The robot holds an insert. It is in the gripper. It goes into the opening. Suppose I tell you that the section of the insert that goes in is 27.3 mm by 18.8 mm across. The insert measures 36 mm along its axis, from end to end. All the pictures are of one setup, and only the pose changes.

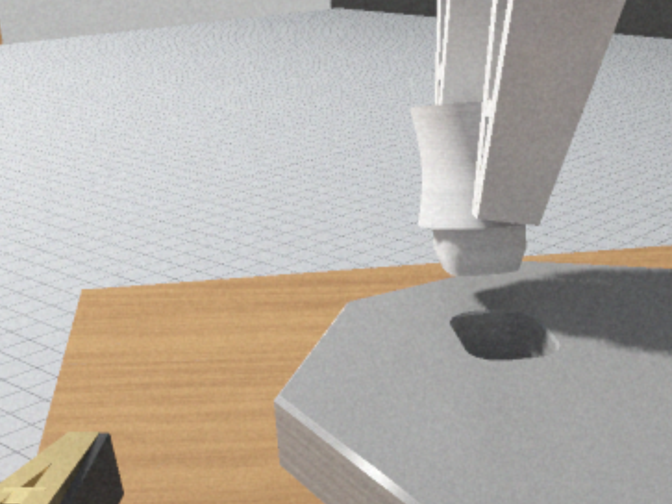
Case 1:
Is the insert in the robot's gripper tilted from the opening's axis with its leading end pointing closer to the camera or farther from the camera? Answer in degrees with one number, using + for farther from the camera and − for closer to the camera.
-12
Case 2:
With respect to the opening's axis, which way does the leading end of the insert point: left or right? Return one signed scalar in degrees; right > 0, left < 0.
+4
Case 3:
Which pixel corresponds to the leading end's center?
x=480, y=268
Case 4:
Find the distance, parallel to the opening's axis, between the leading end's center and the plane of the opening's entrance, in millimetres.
8.2 mm

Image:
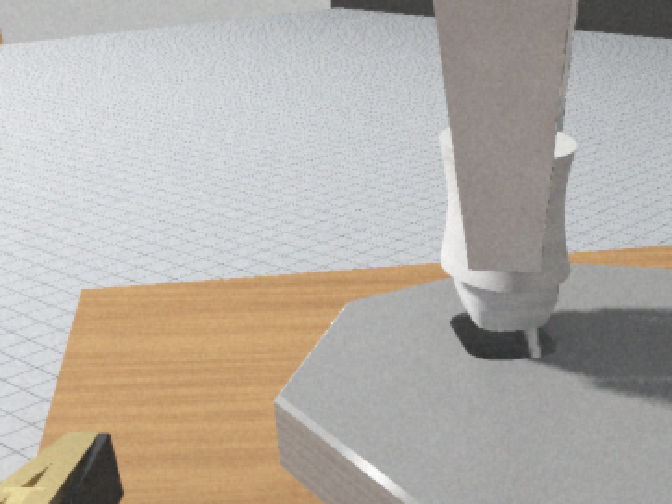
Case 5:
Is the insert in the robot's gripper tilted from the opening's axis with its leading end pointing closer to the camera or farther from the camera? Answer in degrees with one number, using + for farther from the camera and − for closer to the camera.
0
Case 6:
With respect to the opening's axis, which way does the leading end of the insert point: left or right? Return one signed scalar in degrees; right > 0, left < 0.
0
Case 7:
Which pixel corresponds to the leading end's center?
x=503, y=310
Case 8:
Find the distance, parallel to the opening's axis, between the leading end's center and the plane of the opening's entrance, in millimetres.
5.1 mm

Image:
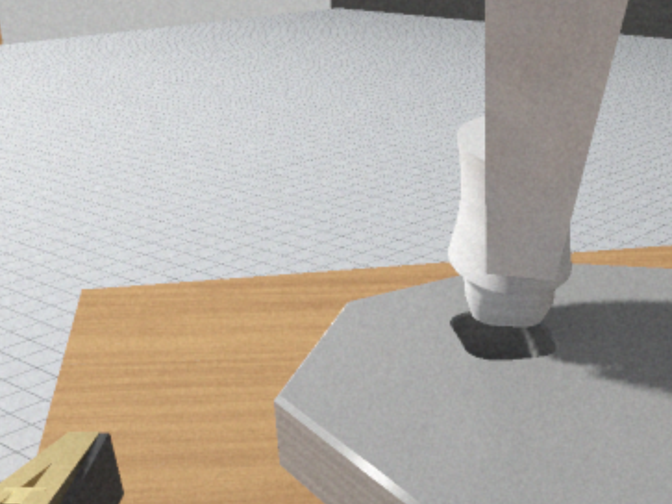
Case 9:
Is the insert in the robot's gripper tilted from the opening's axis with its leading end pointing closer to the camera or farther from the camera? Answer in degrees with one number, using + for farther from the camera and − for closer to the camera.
+5
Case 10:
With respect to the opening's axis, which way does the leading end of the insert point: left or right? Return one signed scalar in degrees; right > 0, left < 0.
-5
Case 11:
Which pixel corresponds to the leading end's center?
x=505, y=303
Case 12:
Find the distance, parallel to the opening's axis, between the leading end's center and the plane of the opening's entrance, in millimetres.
4.6 mm

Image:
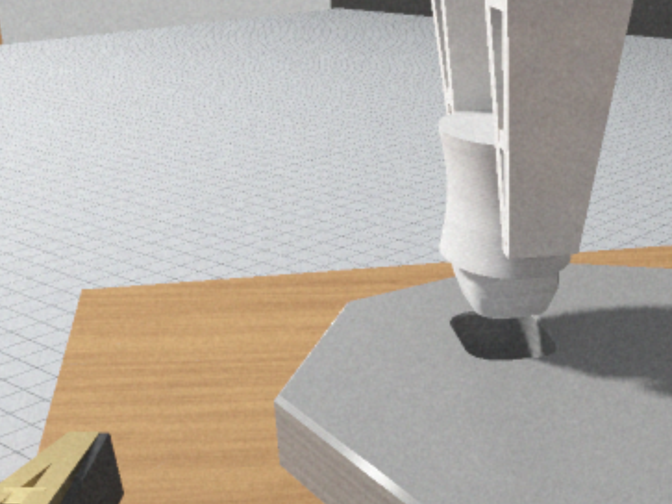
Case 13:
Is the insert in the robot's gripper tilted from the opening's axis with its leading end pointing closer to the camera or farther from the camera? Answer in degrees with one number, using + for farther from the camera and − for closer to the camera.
0
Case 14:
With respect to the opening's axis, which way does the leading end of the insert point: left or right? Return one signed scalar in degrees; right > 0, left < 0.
0
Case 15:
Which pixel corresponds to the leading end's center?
x=503, y=298
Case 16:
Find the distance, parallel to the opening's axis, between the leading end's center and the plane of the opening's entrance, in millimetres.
7.8 mm

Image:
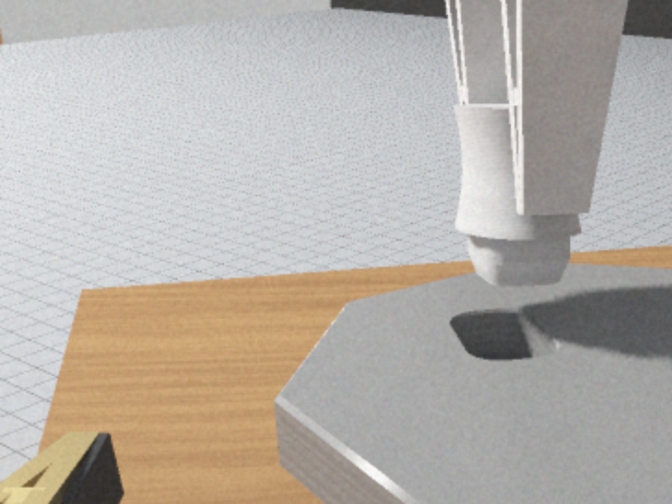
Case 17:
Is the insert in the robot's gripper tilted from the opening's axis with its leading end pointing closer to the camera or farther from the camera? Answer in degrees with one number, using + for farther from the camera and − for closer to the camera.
-9
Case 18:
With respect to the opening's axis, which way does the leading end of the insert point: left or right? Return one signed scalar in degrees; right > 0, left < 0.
+1
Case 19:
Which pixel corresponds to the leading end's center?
x=517, y=276
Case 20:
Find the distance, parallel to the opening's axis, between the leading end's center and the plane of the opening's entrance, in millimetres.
9.5 mm
